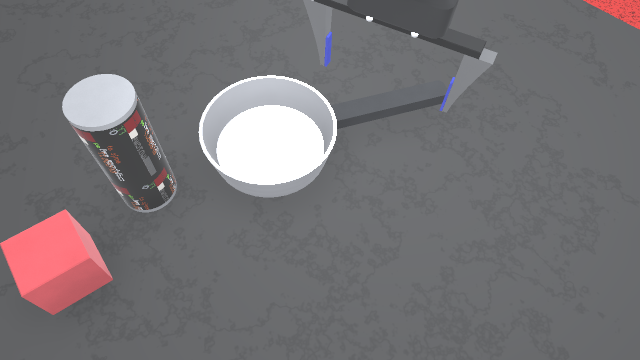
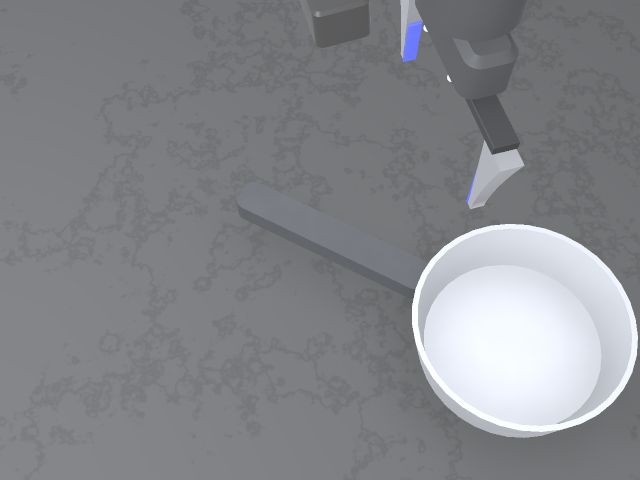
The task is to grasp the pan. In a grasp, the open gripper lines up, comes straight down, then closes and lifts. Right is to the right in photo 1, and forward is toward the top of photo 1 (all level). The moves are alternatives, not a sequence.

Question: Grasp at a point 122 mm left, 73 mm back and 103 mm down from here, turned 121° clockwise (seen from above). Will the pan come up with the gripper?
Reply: No.

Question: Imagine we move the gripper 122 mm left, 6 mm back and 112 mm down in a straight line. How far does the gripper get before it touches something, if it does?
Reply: About 131 mm

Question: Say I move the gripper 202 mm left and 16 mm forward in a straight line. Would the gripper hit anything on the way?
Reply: No
